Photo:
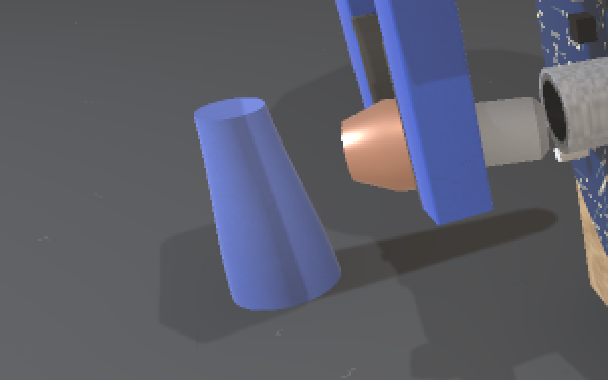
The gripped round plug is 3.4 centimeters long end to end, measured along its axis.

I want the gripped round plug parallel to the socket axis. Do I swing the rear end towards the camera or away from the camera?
towards
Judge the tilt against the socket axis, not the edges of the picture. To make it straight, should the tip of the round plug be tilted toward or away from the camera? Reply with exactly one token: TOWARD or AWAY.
AWAY
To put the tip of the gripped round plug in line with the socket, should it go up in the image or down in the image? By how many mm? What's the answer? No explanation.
up, 2.4 mm
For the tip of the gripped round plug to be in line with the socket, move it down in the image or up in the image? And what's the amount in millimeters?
up, 2.4 mm
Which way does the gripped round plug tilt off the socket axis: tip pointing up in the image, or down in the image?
down
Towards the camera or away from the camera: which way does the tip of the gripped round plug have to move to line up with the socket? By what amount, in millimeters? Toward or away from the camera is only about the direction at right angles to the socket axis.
towards, 0.8 mm
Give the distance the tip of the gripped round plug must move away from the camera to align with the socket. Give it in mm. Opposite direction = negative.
-0.8
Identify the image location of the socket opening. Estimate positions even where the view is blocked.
(554,111)
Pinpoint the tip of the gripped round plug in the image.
(546,126)
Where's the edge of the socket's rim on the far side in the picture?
(546,113)
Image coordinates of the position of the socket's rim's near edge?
(562,109)
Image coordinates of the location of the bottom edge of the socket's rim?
(562,142)
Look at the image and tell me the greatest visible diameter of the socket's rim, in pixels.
65 px
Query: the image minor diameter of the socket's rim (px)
17 px
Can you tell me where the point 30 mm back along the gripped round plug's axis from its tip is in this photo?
(376,148)
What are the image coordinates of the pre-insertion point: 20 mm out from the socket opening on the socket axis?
(445,133)
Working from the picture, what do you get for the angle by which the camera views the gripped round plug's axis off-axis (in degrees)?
88°
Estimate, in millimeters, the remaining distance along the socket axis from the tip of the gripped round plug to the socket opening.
2.0 mm
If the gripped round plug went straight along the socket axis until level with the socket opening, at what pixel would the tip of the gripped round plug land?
(556,124)
